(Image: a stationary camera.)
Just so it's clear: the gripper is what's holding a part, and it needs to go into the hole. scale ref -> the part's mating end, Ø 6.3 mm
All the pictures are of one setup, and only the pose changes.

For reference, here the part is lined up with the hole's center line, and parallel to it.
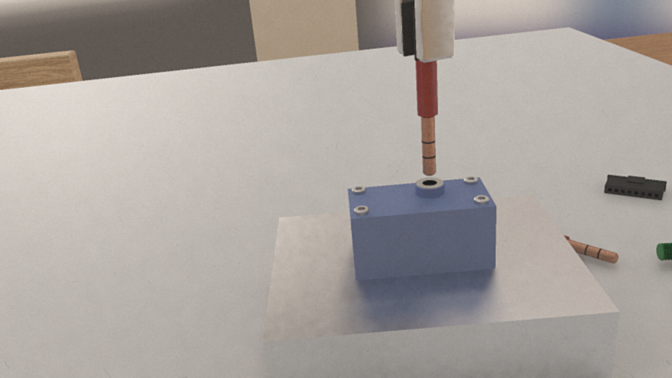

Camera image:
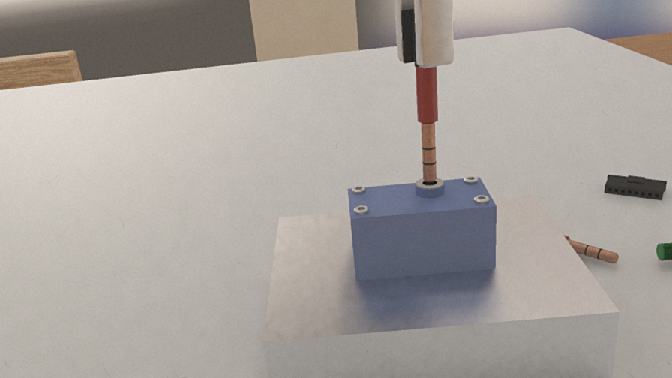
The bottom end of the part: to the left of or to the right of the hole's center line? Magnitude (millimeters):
0 mm
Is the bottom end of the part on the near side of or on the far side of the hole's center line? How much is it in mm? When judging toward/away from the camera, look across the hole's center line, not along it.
0 mm
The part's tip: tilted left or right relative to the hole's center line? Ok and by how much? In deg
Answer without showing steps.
0 degrees
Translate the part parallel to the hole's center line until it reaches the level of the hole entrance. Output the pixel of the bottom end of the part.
[429, 182]

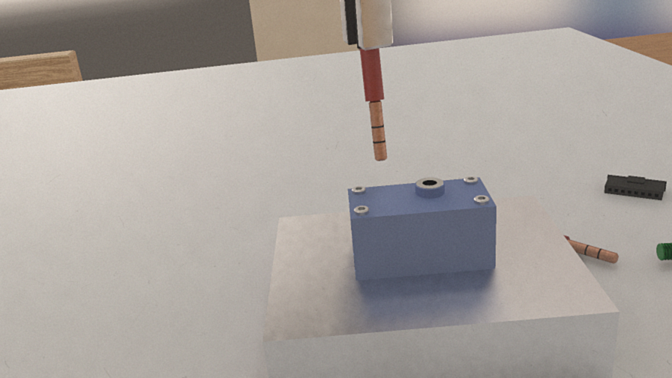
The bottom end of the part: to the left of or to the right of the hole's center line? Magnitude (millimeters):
23 mm left
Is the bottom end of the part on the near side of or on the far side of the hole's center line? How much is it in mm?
14 mm to the far side
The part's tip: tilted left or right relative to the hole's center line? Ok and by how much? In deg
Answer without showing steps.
3 degrees right
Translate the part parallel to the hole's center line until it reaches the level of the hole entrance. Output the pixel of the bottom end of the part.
[382, 173]

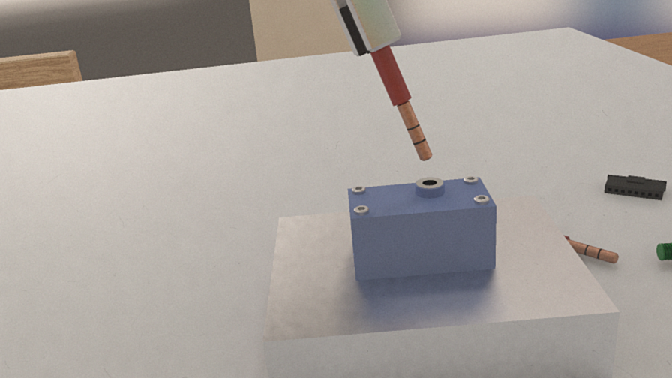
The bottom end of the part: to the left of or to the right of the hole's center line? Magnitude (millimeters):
1 mm left
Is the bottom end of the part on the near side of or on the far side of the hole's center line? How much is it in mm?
2 mm to the far side
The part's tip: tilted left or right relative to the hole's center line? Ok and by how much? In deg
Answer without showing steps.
21 degrees right
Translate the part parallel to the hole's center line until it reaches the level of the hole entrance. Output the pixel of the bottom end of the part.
[427, 181]

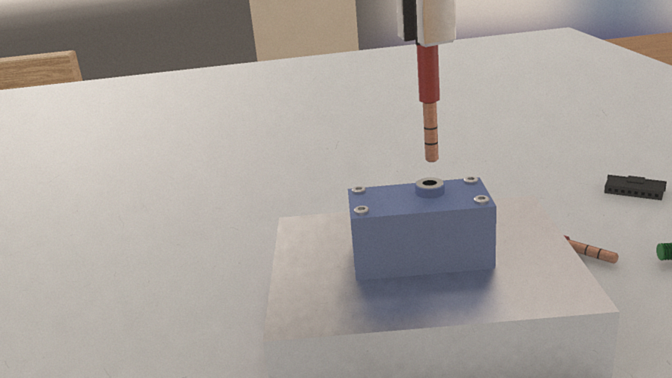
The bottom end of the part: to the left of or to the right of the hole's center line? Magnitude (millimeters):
1 mm right
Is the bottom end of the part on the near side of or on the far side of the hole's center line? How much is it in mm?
1 mm to the far side
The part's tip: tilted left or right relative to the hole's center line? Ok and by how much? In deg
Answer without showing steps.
1 degree right
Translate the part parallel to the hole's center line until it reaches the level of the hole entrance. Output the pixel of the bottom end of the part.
[432, 182]
